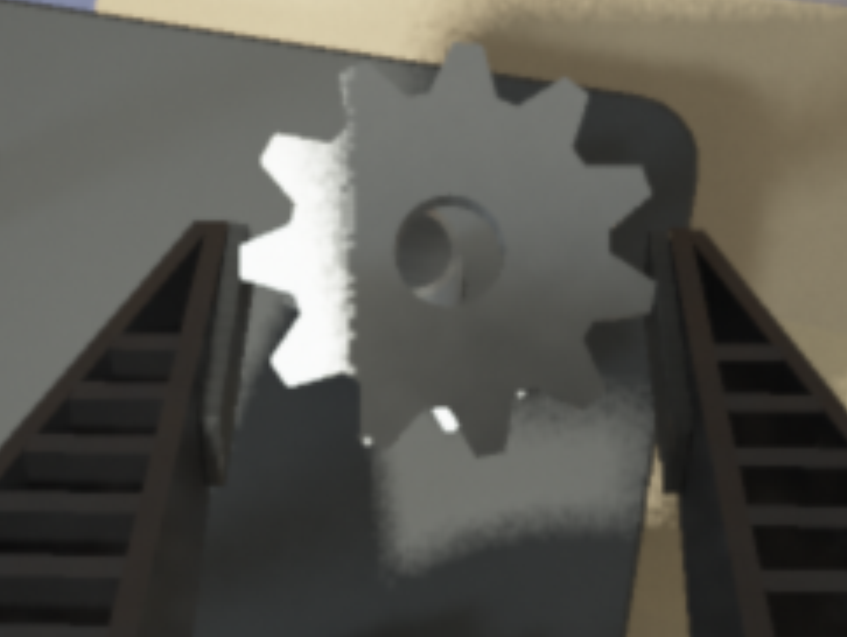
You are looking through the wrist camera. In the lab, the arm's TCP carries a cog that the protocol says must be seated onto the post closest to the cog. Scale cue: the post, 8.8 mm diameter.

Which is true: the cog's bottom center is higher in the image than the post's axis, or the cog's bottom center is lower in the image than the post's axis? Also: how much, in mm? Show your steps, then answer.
Bottom at (449, 258), post at (413, 250)
Gap along the axis ≈ 9.4 mm
Pushed straight on, it lands at (450, 266)
Its miss has a component of 16.6 px down in the image
Scale that way ≈ 10.63 px/mm
Offset = 16.6 / 10.63 = 1.6 mm
=> 1.6 mm lower
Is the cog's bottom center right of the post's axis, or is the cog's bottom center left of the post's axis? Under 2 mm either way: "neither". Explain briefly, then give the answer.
Bottom at (449, 258), post at (413, 250)
Gap along the axis ≈ 9.4 mm
Pushed straight on, it lands at (450, 266)
Its miss has a component of 37.1 px right
Scale that way ≈ 10.66 px/mm
Offset = 37.1 / 10.66 = 3.5 mm
=> Right
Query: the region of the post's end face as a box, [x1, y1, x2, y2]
[375, 212, 451, 288]
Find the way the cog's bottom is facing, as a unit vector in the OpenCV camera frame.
[0.01, 0.03, 1.00]
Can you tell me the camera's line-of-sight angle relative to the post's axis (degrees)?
5
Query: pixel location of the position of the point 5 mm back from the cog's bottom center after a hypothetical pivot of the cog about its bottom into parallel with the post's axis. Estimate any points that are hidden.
(448, 253)
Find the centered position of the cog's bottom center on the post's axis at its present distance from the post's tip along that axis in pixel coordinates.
(410, 241)
